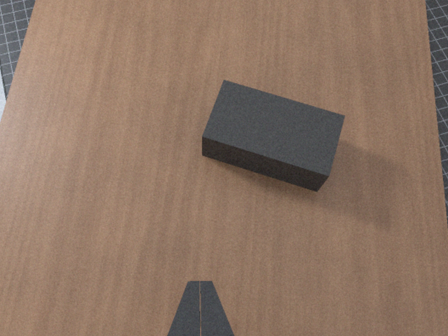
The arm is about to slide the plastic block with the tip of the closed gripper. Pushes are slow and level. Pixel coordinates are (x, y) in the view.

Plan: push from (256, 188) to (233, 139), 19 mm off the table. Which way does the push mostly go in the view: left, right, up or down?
up

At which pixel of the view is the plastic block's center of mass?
(270, 136)

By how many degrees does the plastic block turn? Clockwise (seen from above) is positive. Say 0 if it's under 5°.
19
